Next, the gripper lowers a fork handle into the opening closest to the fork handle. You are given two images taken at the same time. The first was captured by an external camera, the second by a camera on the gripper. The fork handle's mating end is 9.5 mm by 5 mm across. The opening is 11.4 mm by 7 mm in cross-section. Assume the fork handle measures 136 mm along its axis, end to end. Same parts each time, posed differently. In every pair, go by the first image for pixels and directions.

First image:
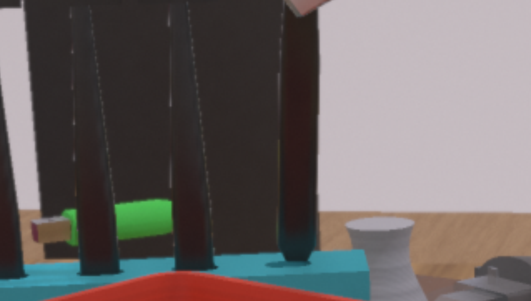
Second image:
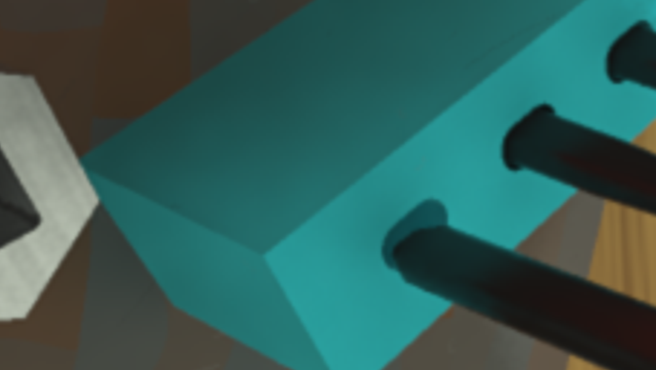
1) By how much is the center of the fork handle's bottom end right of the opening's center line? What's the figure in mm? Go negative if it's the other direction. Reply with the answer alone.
2.0
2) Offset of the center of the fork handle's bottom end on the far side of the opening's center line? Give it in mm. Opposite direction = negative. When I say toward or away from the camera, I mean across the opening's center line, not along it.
0.1
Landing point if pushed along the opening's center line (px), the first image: (296, 263)
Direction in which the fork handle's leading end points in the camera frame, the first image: [-0.05, 0.92, 0.38]

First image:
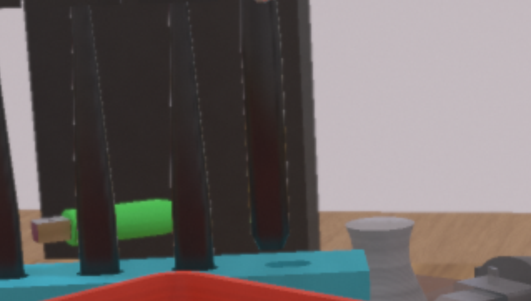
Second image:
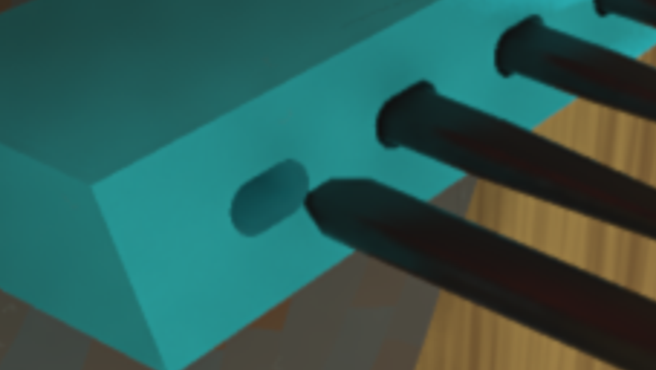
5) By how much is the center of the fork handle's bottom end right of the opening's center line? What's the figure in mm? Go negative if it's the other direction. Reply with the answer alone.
-4.0
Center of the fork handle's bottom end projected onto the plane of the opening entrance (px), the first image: (272, 264)
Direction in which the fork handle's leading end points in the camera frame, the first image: [0.02, 0.96, 0.26]

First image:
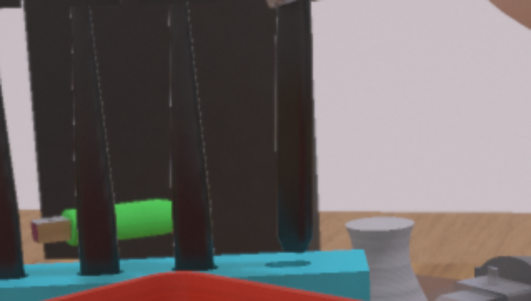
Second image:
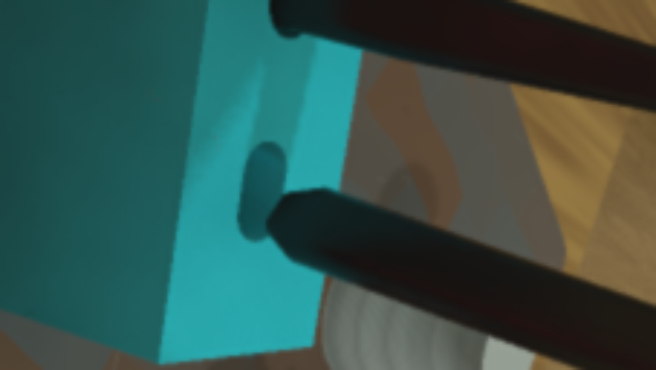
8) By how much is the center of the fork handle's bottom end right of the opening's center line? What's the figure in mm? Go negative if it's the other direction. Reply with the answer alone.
1.7
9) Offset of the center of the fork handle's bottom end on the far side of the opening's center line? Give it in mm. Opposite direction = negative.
-0.4
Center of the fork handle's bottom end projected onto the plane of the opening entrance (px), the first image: (295, 264)
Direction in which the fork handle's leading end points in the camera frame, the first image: [-0.02, 0.96, 0.28]

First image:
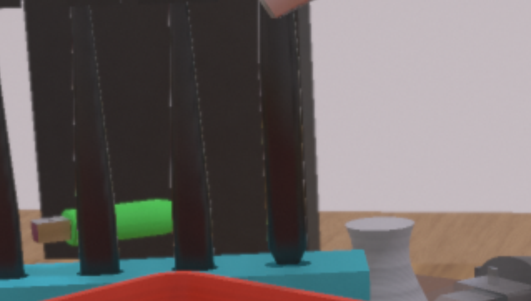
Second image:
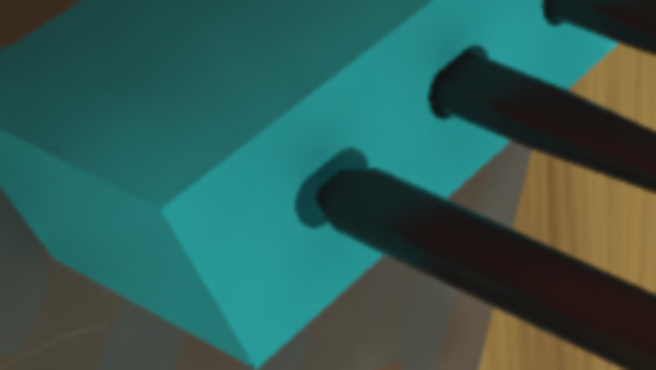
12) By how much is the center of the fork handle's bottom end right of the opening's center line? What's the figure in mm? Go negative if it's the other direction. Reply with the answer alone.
0.0
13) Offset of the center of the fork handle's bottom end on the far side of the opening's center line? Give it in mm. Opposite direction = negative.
0.0
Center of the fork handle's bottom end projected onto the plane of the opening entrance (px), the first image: (288, 264)
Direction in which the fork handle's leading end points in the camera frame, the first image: [0.02, 0.96, 0.26]
